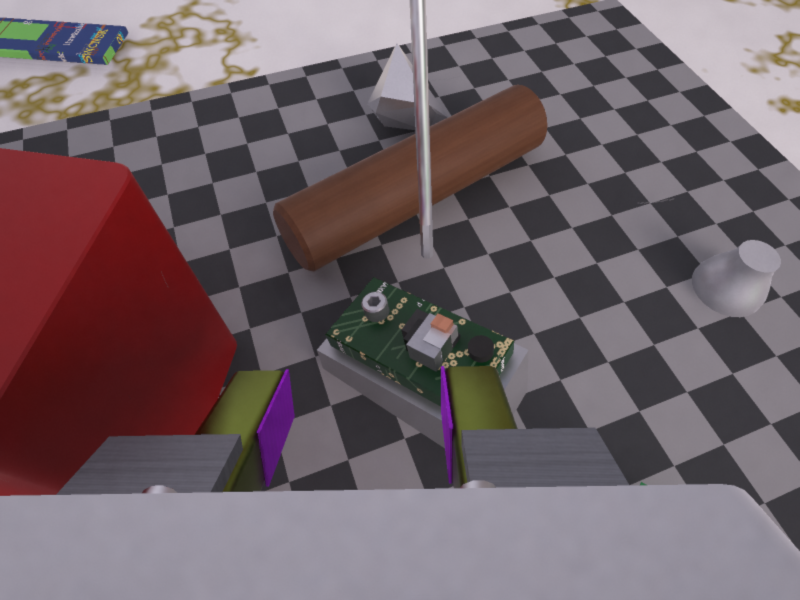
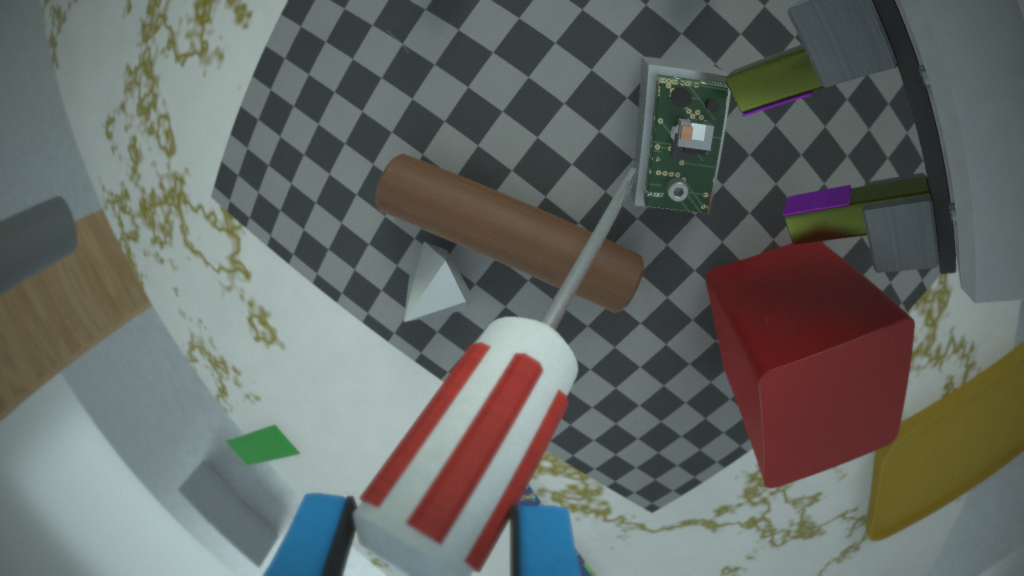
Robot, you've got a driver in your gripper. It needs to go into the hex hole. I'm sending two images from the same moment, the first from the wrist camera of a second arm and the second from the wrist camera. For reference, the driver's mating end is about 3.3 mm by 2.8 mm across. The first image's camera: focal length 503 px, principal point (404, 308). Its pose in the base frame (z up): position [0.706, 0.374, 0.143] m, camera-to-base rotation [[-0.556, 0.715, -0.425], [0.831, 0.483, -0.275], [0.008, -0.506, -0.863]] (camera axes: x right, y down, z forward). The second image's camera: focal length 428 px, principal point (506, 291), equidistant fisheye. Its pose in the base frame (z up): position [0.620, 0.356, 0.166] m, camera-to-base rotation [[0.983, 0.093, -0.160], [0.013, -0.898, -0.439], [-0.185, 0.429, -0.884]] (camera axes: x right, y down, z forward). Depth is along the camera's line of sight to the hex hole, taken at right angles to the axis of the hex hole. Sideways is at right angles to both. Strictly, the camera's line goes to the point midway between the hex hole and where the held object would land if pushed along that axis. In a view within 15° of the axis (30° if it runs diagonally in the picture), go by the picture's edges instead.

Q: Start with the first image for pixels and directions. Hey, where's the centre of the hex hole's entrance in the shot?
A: (373, 301)
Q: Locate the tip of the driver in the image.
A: (427, 256)
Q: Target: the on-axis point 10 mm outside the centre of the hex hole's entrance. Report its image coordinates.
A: (366, 277)
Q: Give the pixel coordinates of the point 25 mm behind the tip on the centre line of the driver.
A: (423, 166)
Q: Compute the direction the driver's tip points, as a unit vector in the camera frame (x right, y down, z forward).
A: [0.06, 0.80, 0.60]
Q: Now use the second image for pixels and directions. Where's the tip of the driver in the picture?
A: (633, 172)
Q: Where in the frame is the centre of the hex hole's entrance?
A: (678, 192)
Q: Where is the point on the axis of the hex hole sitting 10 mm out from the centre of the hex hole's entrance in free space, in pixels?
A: (684, 204)
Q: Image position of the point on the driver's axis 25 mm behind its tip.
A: (613, 208)
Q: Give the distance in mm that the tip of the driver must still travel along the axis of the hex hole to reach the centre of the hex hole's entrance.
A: 5.3 mm
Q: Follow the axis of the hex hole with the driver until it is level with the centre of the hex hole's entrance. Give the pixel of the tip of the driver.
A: (632, 166)
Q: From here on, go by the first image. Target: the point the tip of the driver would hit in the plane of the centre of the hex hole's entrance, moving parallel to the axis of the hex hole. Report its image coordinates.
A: (429, 268)
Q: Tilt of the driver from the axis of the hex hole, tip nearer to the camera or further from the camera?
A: nearer
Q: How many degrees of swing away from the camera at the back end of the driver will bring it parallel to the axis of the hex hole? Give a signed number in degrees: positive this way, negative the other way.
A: -16
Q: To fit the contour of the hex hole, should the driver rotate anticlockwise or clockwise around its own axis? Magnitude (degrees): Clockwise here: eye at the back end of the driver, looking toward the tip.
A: 0 degrees
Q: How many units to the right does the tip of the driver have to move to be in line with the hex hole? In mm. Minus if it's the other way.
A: -16.8
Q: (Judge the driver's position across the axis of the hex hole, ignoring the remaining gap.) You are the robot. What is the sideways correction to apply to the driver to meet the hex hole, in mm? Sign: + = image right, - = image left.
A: -16.8 mm
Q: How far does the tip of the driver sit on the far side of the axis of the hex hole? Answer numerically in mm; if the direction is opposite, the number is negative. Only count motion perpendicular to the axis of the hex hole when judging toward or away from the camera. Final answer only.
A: 6.8
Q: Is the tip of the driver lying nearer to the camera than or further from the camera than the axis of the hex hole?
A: further
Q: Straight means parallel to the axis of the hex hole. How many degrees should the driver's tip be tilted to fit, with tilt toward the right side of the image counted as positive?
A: 7°
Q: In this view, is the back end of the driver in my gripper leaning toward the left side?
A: No
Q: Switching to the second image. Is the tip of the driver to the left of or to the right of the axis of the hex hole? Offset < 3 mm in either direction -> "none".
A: left
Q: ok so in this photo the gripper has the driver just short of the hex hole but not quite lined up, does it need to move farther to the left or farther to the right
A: farther to the right
